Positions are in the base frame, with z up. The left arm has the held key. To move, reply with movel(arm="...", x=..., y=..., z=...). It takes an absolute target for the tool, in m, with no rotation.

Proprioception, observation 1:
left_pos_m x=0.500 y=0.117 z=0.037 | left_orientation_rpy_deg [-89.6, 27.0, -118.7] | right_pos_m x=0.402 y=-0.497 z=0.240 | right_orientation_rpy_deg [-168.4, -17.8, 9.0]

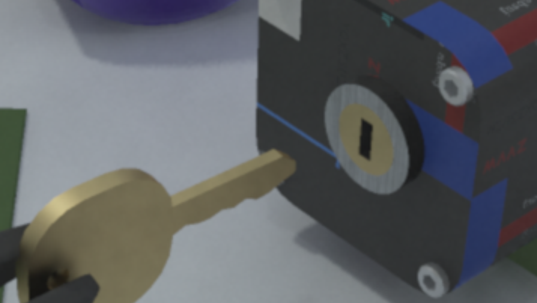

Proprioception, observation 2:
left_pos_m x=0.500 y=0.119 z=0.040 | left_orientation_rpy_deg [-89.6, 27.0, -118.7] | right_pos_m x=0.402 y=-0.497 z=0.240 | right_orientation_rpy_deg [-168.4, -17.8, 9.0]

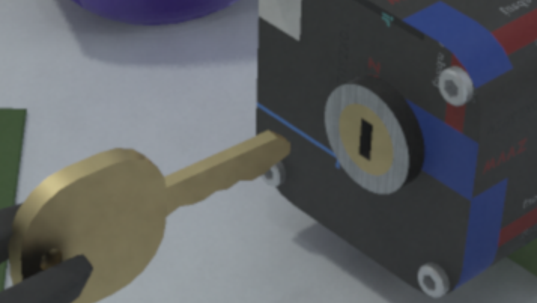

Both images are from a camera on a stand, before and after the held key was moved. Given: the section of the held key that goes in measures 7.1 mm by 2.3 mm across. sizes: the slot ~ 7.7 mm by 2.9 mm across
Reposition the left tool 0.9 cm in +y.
movel(arm="left", x=0.500, y=0.128, z=0.040)
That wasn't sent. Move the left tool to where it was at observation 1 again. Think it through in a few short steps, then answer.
Now at x=0.500 y=0.119 z=0.040
Move by x=0.000 y=-0.002 z=-0.003
x: 0.500 + 0.000 = 0.500
y: 0.119 - 0.002 = 0.117
z: 0.040 - 0.003 = 0.037
Final answer: movel(arm="left", x=0.500, y=0.117, z=0.037)
